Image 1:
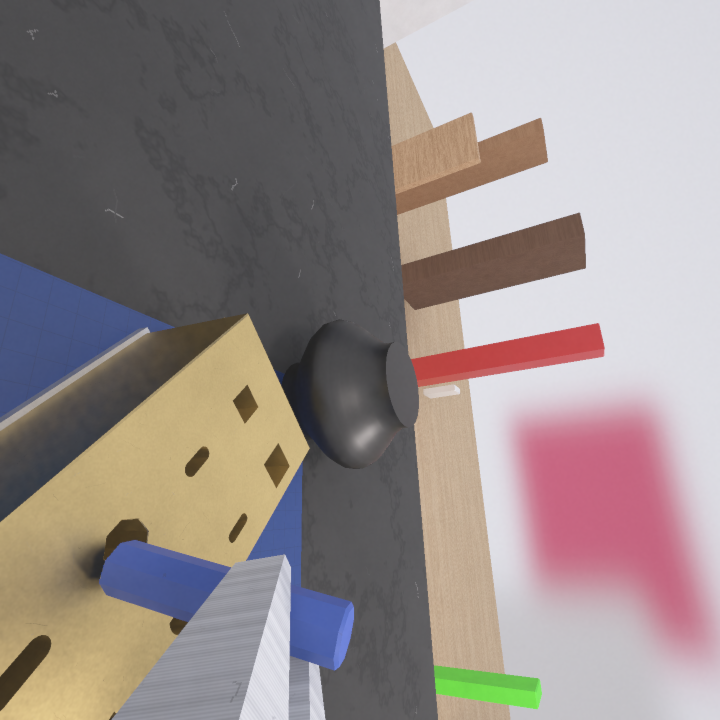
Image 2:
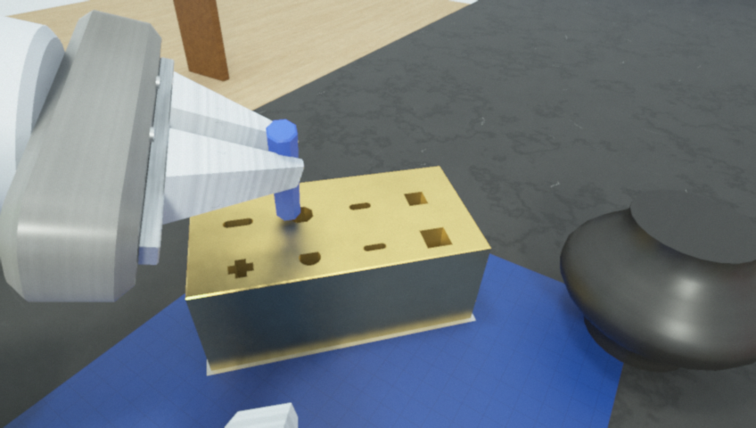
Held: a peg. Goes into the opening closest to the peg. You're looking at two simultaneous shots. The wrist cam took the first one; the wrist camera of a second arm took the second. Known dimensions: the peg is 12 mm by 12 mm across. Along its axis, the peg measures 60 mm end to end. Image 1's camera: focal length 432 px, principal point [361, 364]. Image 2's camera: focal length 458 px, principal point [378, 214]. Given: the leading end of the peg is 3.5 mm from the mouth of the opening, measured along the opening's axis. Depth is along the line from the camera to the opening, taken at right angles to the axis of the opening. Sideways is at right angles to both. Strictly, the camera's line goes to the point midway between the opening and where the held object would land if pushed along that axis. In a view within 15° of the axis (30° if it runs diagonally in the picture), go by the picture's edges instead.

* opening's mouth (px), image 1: [127, 544]
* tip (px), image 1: [118, 565]
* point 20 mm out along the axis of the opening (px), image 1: [184, 548]
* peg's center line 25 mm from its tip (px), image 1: [206, 592]
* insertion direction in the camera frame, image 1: [-0.91, 0.11, 0.39]
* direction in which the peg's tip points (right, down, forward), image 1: [-0.96, -0.14, 0.25]
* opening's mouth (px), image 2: [300, 214]
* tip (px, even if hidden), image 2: [288, 210]
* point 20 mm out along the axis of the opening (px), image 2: [298, 183]
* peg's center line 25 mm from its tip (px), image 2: [285, 181]
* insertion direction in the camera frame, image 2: [-0.04, 0.76, 0.65]
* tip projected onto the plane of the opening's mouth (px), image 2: [288, 215]
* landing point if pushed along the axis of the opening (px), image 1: [109, 564]
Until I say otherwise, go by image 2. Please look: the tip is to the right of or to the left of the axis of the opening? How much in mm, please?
6.2 mm left
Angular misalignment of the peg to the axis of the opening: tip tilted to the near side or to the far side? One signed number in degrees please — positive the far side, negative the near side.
17
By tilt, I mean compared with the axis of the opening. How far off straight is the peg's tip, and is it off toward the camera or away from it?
17°, away from the camera
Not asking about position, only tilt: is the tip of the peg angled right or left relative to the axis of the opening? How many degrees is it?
1° left
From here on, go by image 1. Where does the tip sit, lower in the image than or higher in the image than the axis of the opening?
lower
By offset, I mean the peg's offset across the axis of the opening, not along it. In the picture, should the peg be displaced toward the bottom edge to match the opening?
No
